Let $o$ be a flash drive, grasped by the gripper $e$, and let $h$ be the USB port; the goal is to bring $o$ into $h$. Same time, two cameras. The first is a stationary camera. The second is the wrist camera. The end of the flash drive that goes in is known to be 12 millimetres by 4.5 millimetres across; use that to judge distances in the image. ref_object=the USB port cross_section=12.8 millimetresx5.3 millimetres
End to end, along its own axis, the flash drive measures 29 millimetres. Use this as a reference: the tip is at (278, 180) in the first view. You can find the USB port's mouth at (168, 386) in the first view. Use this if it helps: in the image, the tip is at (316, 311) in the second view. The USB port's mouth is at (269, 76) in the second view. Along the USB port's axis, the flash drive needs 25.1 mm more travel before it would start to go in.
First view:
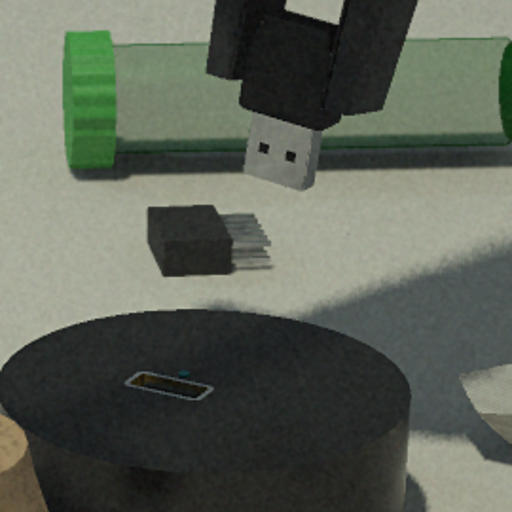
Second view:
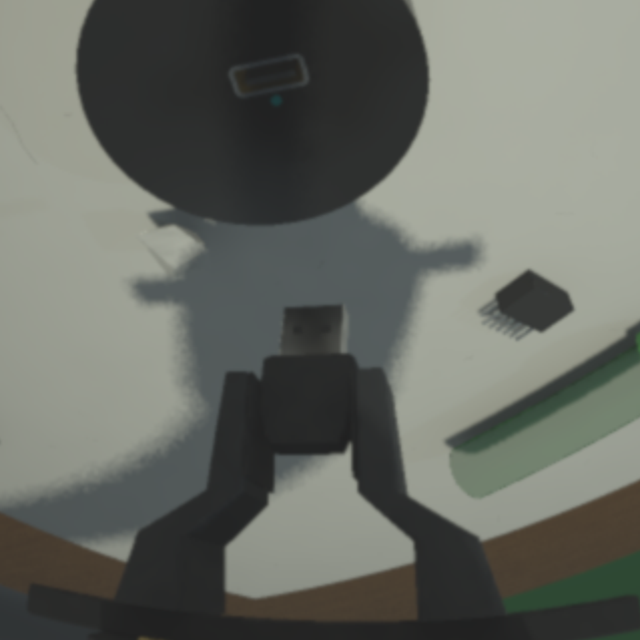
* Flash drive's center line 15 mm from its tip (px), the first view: (291, 98)
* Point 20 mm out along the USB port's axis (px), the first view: (171, 274)
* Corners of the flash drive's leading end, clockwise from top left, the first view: (242, 173), (254, 167), (314, 186), (302, 192)
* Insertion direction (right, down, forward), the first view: [0.00, 0.92, 0.39]
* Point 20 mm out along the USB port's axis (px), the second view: (262, 141)
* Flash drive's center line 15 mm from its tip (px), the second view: (311, 378)
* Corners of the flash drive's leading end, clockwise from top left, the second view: (283, 306), (344, 303), (348, 316), (289, 319)
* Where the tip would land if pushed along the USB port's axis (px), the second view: (312, 221)
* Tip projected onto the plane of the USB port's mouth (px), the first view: (273, 313)
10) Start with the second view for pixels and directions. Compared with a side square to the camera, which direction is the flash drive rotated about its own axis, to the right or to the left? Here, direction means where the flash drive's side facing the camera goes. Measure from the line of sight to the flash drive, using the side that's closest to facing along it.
Left
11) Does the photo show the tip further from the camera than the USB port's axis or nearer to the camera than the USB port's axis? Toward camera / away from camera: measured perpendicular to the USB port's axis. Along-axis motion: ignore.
Further
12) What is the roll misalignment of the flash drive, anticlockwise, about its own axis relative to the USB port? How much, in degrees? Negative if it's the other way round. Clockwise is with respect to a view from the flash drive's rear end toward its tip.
-2
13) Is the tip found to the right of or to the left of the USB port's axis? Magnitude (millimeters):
10 mm right
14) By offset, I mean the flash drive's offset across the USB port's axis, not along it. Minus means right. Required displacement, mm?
10 mm
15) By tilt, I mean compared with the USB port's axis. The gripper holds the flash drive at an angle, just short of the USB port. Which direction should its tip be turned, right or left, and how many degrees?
Left, 6 degrees
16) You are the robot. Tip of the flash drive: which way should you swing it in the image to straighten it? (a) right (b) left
b
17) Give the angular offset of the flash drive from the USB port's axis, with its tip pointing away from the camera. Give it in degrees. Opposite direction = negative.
-4
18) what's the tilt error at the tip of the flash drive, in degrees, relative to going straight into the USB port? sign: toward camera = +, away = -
+4°
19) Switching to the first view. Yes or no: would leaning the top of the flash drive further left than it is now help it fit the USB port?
yes
